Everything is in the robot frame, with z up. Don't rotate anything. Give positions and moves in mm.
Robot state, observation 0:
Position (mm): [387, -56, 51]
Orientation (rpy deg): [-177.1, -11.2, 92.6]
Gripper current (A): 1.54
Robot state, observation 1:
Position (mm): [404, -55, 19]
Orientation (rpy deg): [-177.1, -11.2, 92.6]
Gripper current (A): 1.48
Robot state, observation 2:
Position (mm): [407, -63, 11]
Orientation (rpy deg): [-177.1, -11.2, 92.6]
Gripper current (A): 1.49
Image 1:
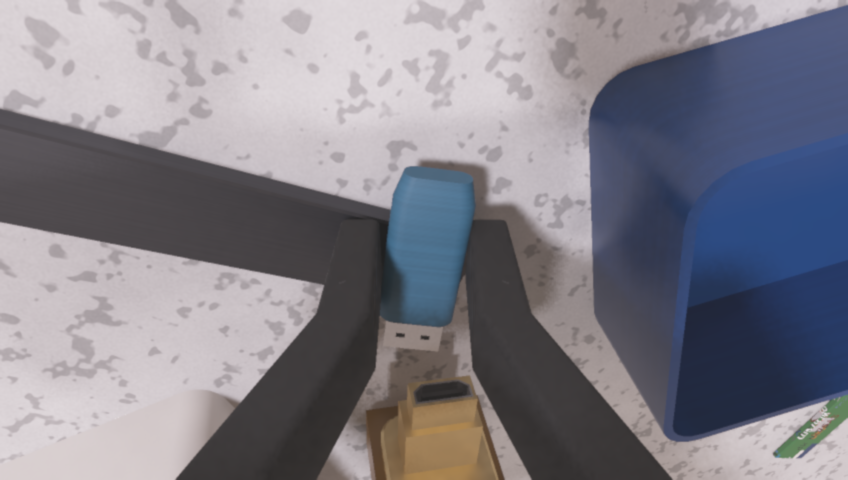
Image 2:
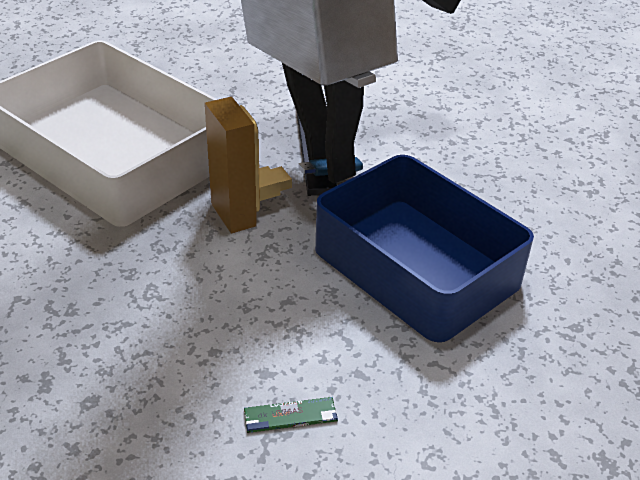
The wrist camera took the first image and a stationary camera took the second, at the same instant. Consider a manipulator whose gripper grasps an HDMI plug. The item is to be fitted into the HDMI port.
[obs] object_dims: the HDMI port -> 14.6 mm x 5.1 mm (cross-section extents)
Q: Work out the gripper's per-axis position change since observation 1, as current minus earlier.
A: [3, -8, -8]

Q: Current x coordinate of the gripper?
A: 407
